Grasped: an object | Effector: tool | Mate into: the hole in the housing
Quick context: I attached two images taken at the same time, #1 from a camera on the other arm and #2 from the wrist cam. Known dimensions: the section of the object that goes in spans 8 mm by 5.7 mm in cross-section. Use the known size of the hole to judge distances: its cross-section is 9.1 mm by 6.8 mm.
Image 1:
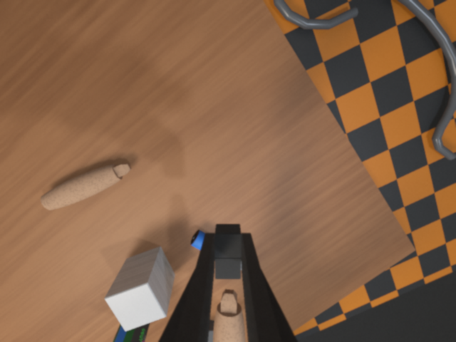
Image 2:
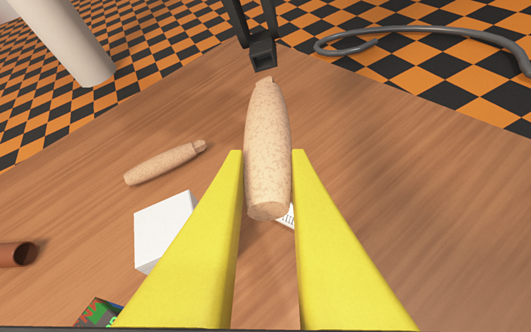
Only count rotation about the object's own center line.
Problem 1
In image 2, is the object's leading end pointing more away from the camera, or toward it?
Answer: Away
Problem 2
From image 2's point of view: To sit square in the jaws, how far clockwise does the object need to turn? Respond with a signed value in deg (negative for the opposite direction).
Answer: 23
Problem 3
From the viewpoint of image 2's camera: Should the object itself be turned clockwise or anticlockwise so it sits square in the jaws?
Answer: Clockwise
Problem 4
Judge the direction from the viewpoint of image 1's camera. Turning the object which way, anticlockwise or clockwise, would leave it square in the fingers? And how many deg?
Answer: Anticlockwise, 23°
